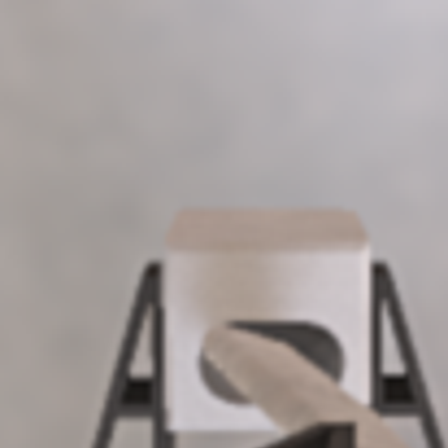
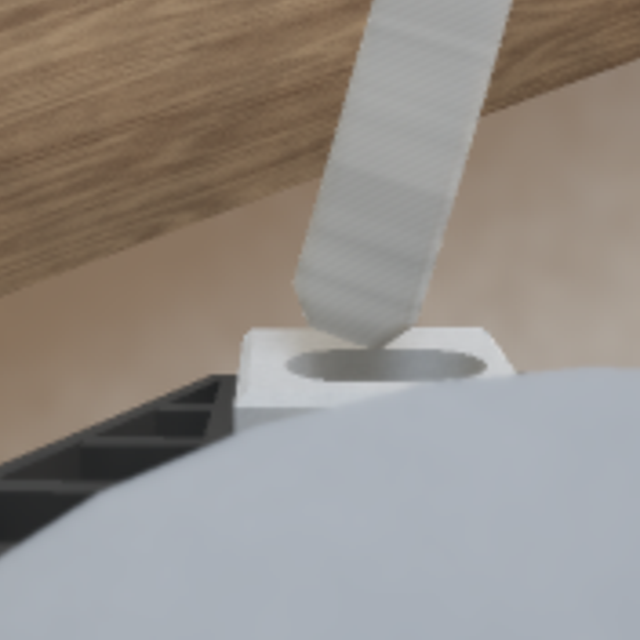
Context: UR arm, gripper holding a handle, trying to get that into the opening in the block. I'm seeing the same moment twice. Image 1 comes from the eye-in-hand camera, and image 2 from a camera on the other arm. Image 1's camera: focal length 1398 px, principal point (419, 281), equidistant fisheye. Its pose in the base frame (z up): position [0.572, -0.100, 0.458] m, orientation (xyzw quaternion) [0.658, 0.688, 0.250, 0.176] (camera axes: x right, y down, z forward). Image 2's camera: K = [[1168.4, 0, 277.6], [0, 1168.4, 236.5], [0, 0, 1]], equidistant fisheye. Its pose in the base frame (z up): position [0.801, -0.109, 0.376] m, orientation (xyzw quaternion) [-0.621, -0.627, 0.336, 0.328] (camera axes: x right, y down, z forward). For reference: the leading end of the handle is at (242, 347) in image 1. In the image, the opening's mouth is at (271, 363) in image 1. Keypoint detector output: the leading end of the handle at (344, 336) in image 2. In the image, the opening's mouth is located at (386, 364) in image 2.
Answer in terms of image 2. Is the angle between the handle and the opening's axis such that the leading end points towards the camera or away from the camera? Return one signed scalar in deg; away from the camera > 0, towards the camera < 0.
-1
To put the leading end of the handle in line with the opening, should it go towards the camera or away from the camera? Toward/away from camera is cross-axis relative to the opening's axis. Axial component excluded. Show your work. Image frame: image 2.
Image 2: leading end at (344, 336), opening at (386, 364)
Image 1: leading end at (242, 347), opening at (271, 363)
Let g be the gap along the axis, d the offset away from image 2's camera, and s the offset to the right in image 2
s ≈ -4.7 mm
In image 2 it looks 3.1 mm out along the axis: 0.96 g + 0.27 d + 0.01 s = 3.1
In image 1 it looks -2.5 mm out along the axis: 0.24 g - 0.97 d + 0.09 s = -2.5
Solving: g = 2.5 mm, d = 2.8 mm
=> Towards
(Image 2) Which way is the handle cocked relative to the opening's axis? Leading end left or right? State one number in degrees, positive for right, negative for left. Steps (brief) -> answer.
Leading end at (344, 336)
30 mm back along its center line: (420, 76)
If it were straight, that would be at (346, 65)
The difference has a component of 74.1 px right
At about 9.23 px/mm, that's 74.1 / 9.23 = 8.0 mm
Its back end leans asin(8.0 / 30) = 15° that way, so its leading end points left
=> -15
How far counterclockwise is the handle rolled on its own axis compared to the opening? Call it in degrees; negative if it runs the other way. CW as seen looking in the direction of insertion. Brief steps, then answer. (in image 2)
Across its leading end, its midline runs from (308, 323) to (380, 349)
Matched to the opening, that would run from (306, 326) to (381, 346)
So it's rolled about 21° clockwise
=> -21
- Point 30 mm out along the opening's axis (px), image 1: (273, 419)
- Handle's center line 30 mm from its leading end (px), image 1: (301, 398)
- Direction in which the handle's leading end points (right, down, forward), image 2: [-0.27, 0.95, 0.16]
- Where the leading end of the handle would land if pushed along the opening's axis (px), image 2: (344, 357)
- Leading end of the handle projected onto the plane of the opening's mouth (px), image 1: (242, 343)
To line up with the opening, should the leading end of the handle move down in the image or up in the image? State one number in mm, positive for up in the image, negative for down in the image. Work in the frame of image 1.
-3.2
